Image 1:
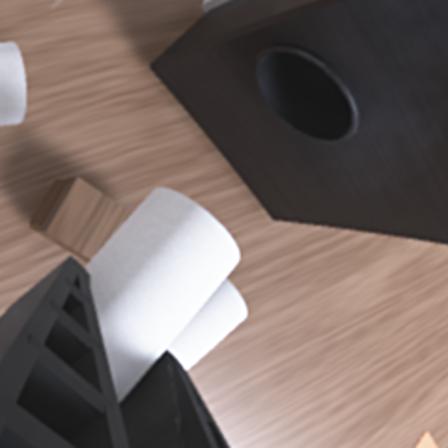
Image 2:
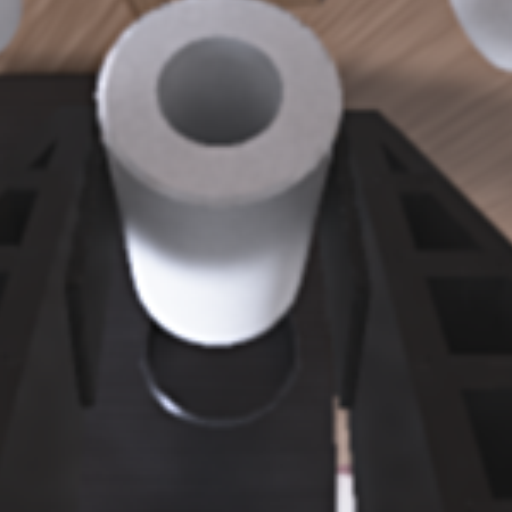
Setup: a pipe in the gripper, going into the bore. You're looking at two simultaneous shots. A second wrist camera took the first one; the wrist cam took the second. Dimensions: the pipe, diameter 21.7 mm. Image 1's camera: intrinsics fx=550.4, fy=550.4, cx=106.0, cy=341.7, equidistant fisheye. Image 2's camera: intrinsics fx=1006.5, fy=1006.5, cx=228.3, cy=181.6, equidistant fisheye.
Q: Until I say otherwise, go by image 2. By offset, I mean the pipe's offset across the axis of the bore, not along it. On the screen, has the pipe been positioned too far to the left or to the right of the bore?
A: It has been positioned too far to the left.
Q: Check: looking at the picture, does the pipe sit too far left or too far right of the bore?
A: Too far left
